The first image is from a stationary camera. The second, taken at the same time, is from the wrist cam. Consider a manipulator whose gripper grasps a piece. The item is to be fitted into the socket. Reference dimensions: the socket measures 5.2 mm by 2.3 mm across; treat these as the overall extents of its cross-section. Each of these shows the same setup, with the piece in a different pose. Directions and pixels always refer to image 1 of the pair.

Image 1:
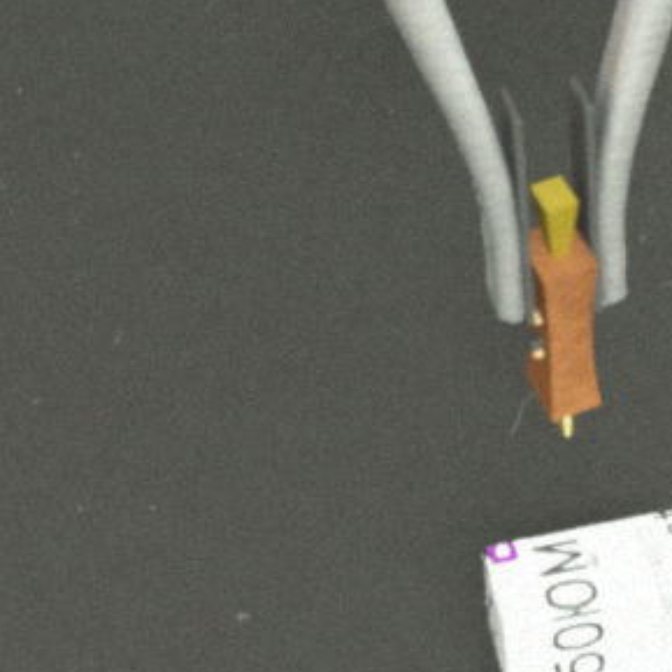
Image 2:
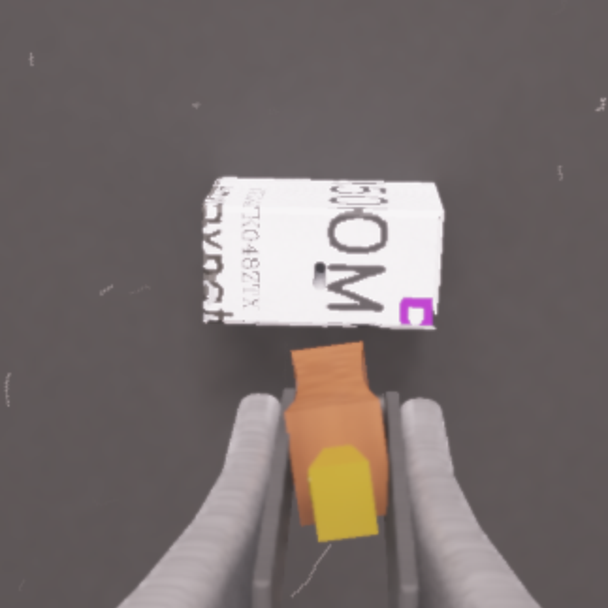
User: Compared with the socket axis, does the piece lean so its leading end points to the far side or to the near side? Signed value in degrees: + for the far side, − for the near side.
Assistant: 11

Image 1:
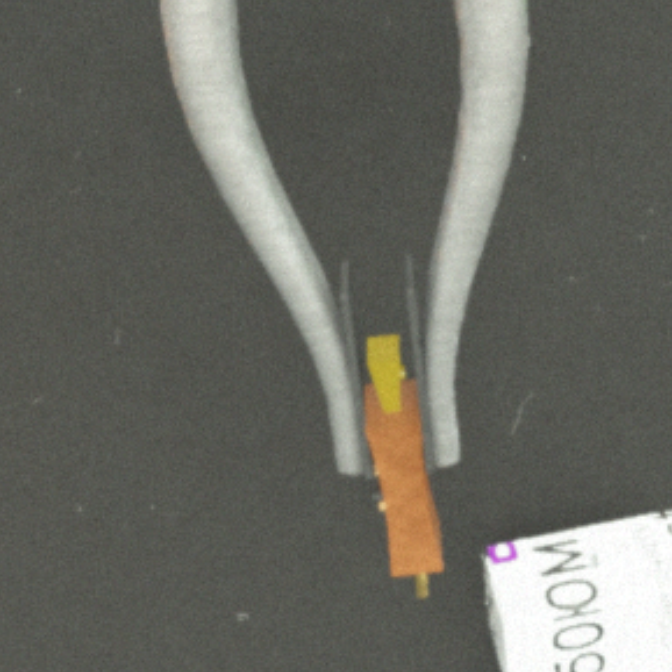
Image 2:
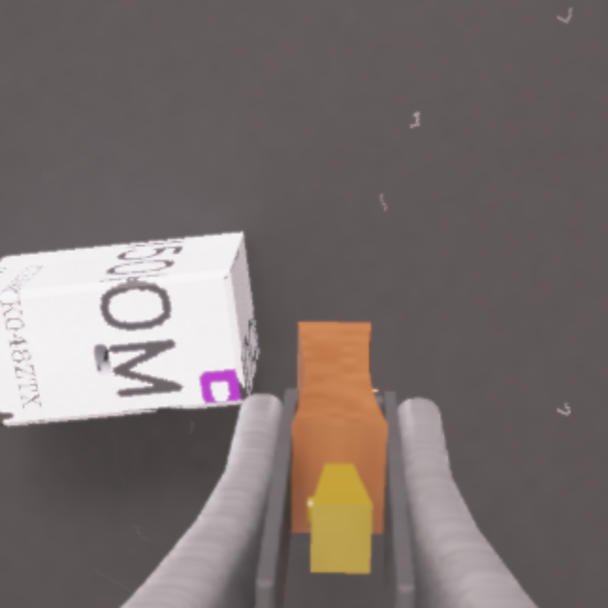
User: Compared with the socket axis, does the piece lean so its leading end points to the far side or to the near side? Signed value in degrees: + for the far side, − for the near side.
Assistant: 1

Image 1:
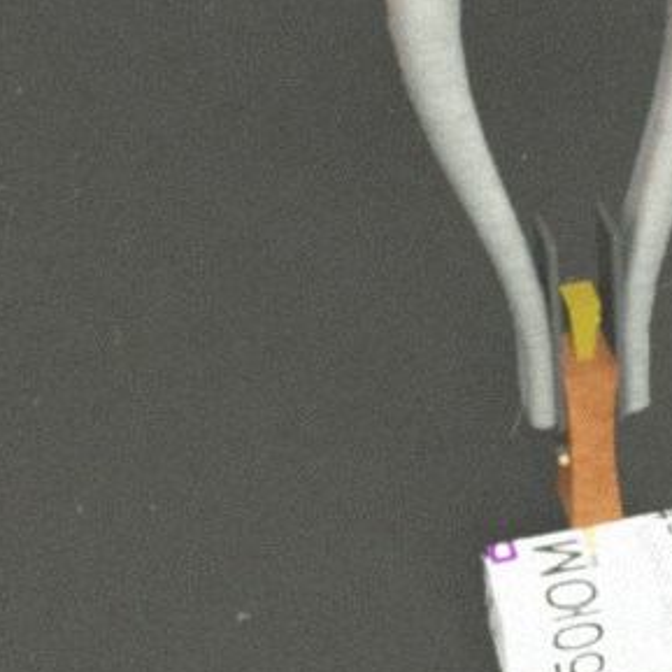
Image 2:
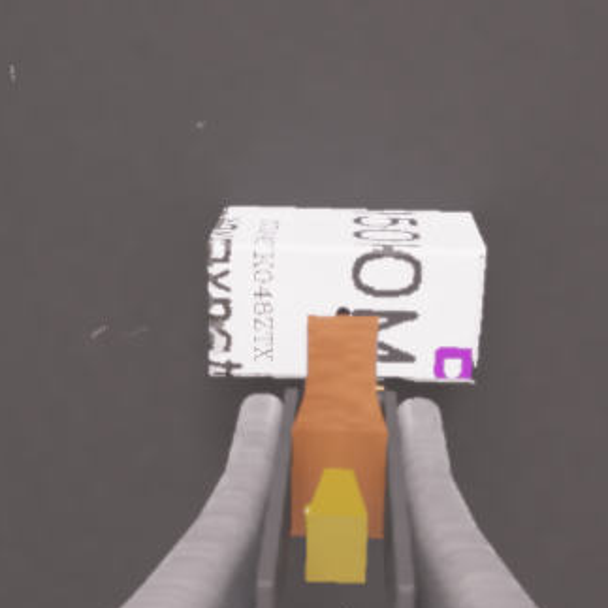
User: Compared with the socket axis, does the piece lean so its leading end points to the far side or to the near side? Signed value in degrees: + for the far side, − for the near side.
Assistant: 0

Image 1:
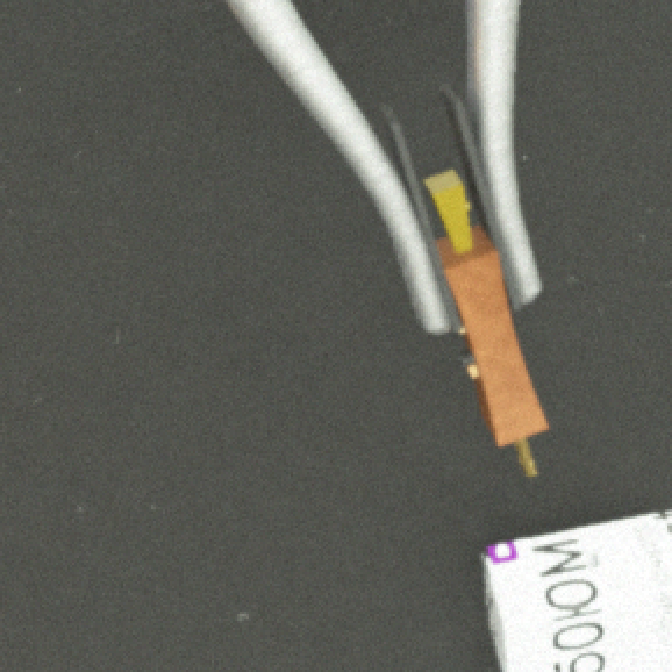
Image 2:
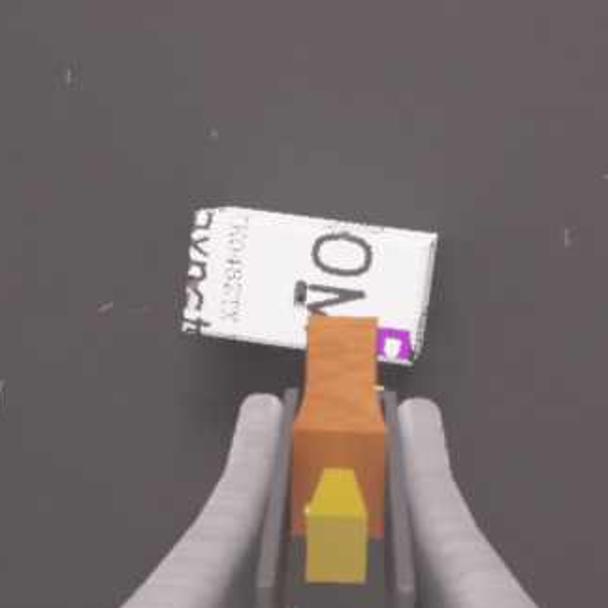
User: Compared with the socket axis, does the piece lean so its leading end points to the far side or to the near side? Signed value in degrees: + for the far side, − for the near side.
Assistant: -8
